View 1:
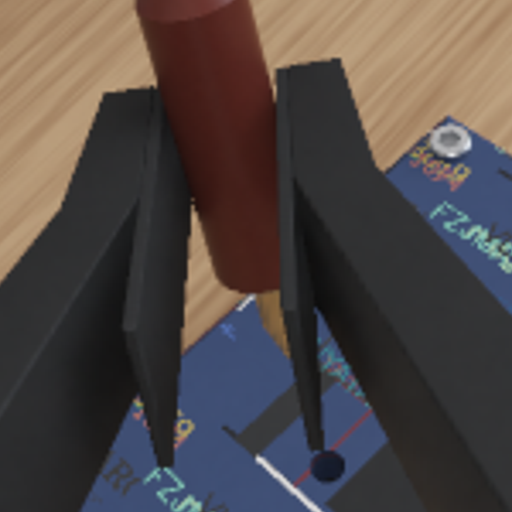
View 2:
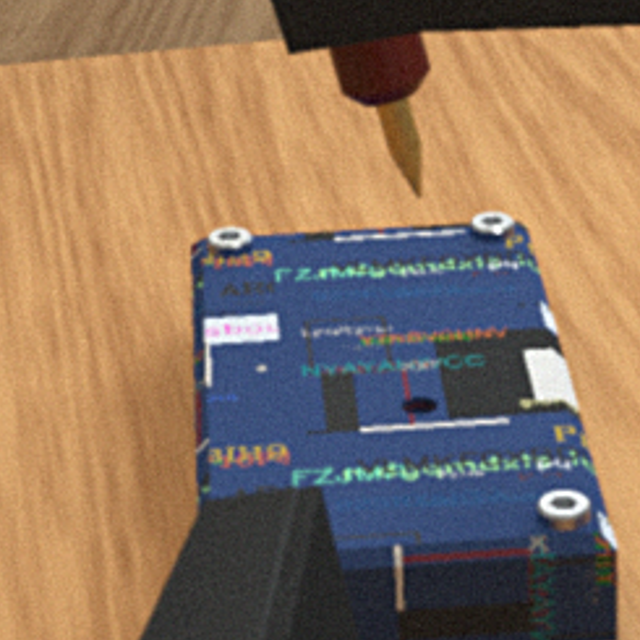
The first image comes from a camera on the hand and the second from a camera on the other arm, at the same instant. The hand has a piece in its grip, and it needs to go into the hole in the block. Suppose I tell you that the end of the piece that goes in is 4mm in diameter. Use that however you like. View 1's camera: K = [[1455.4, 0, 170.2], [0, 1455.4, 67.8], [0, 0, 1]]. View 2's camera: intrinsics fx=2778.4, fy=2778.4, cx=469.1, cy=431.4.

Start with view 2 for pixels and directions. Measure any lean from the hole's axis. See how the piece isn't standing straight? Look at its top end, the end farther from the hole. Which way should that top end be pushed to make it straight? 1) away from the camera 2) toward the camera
2
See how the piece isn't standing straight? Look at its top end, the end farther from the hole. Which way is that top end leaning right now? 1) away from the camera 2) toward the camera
1
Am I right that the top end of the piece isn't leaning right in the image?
Yes
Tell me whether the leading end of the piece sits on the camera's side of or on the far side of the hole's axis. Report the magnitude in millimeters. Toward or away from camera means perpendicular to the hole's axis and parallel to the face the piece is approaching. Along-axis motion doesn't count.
camera's side, 1.5 mm
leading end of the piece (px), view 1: (290,358)
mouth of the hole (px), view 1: (327,466)
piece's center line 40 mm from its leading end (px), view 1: (209,63)
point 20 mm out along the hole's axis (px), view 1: (306,385)
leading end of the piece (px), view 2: (419,197)
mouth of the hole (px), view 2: (419,405)
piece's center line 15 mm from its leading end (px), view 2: (385,77)
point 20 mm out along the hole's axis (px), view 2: (414,258)
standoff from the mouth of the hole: 28.7 mm
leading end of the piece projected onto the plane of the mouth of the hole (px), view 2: (425,411)
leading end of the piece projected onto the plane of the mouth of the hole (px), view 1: (322,477)
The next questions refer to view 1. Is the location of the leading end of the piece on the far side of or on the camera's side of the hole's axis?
camera's side
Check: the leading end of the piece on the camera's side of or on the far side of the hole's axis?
camera's side
